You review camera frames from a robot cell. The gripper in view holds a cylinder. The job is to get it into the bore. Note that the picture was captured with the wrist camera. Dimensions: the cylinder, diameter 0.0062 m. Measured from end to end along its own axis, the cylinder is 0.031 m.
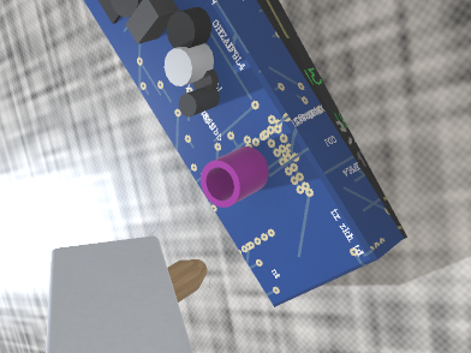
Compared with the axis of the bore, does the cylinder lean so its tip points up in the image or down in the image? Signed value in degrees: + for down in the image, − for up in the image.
0.0

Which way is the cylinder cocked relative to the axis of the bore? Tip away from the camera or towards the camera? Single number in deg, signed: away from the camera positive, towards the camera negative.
0.0

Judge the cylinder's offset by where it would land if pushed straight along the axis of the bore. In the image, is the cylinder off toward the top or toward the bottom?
Bottom

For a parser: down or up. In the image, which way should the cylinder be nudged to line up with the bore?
up

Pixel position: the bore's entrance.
[219, 184]

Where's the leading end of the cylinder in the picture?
[199, 268]

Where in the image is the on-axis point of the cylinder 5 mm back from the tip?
[182, 279]

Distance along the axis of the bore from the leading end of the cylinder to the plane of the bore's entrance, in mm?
13.6 mm

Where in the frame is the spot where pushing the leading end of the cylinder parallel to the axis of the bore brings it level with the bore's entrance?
[243, 240]

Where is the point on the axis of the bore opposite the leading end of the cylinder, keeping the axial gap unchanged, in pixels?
[173, 208]

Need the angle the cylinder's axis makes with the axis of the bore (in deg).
0.0°
